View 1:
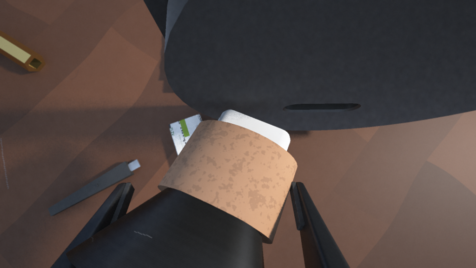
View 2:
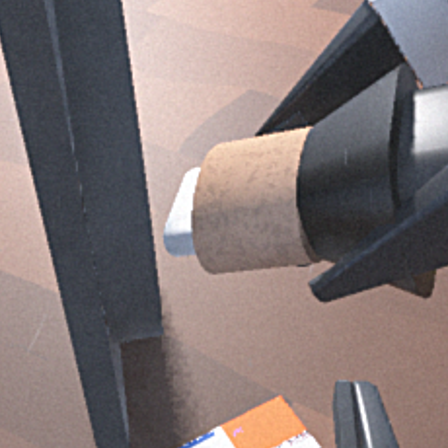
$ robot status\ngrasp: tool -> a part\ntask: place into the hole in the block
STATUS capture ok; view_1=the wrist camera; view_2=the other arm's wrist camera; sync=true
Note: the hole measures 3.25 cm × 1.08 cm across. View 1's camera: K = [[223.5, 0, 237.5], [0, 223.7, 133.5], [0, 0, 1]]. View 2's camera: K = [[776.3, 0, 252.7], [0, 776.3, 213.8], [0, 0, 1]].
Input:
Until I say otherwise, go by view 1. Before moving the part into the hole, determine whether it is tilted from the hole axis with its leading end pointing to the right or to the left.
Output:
Right
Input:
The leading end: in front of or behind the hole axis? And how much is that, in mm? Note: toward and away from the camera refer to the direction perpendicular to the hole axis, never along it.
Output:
In front, 13.3 mm
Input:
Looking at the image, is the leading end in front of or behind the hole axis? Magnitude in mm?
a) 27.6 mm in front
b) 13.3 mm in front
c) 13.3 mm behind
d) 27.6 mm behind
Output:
b
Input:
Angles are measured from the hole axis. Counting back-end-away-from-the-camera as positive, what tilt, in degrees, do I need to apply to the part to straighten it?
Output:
27 degrees
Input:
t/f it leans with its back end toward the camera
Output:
true
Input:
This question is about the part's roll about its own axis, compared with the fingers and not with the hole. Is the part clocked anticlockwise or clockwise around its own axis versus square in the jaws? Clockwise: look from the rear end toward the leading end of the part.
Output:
Clockwise
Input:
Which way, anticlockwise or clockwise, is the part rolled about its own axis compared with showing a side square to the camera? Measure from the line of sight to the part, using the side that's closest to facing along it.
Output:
Anticlockwise
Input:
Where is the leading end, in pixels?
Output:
[256, 125]
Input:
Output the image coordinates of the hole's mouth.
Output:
[320, 108]
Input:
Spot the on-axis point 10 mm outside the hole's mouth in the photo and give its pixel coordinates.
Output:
[322, 129]
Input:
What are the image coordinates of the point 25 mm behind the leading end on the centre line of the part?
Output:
[230, 177]
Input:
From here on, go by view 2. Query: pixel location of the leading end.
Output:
[181, 212]
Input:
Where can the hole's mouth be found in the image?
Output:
[139, 171]
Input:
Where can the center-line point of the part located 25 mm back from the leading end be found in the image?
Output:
[266, 199]
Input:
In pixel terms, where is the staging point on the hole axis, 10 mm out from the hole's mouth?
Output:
[171, 167]
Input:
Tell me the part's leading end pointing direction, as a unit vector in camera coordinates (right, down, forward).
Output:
[-0.91, 0.13, 0.40]
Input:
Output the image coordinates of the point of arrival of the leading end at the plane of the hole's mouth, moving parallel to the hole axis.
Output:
[147, 217]
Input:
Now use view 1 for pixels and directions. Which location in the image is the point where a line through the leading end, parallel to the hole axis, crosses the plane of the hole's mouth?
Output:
[255, 103]
